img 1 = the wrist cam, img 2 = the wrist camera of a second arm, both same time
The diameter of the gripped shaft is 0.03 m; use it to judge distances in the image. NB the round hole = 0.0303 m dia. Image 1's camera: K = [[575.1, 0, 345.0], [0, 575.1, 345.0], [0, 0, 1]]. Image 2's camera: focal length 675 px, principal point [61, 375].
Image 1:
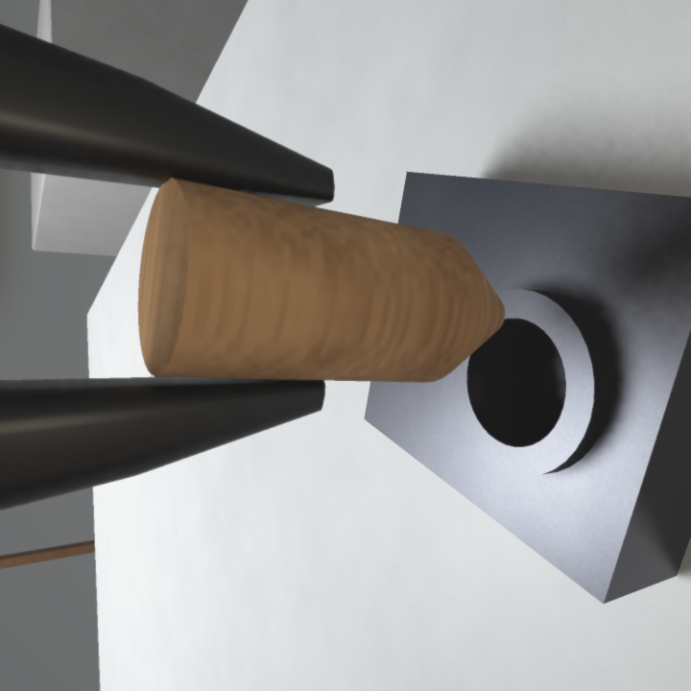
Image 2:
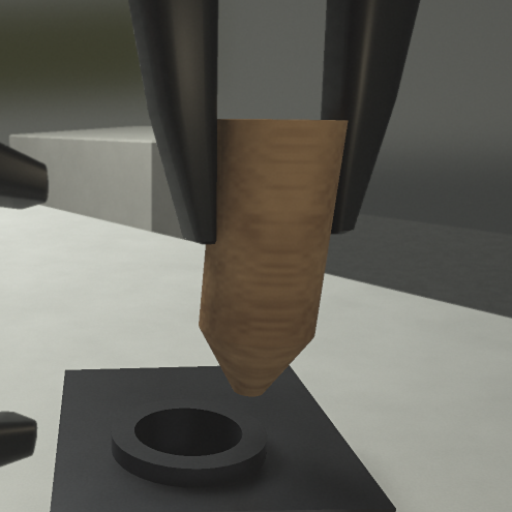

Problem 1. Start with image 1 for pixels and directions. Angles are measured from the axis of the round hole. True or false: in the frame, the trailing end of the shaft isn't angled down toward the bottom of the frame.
True
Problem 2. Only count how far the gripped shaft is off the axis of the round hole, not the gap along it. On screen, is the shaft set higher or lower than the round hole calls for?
higher
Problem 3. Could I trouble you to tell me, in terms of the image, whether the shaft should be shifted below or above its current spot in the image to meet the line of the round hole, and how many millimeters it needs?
Below, 15.3 mm
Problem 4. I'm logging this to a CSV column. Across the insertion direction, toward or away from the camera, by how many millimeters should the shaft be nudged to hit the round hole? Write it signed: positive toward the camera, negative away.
-5.6
